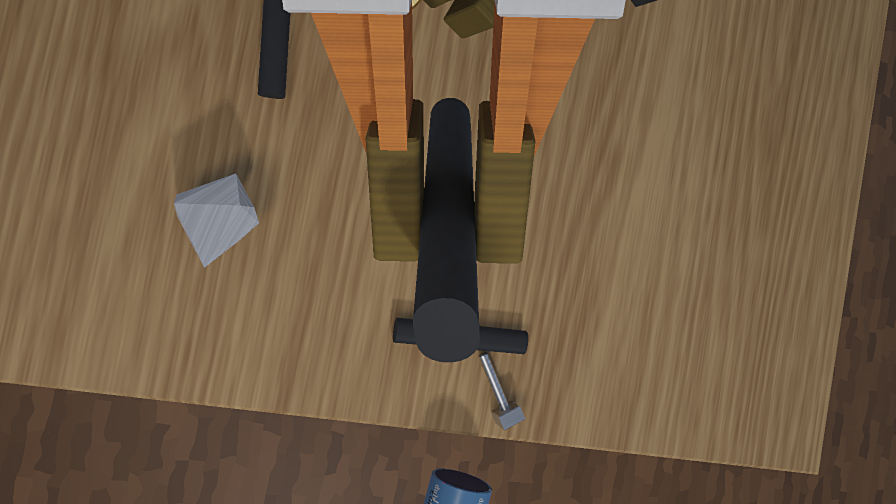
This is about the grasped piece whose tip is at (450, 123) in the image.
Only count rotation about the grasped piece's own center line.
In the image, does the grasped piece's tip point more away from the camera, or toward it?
away
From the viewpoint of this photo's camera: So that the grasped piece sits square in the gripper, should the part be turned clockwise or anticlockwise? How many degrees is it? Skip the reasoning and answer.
clockwise, 6.2 degrees
